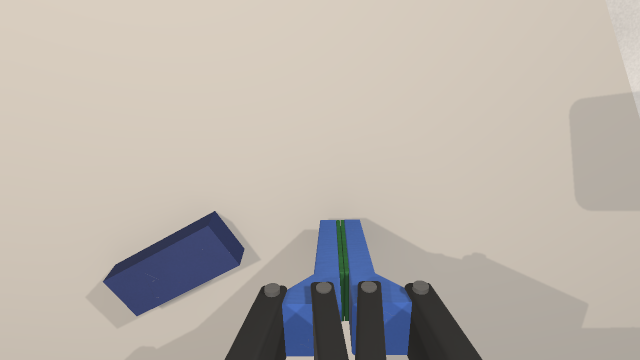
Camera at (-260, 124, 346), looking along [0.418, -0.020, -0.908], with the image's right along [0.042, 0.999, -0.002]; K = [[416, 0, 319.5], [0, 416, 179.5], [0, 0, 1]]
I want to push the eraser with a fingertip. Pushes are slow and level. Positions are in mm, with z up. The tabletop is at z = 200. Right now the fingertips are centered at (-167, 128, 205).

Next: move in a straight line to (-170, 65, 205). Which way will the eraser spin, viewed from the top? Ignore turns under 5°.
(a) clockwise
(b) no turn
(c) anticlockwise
c

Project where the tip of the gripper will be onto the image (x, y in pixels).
(183, 240)

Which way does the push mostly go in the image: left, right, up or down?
left

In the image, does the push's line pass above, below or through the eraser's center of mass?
Above it
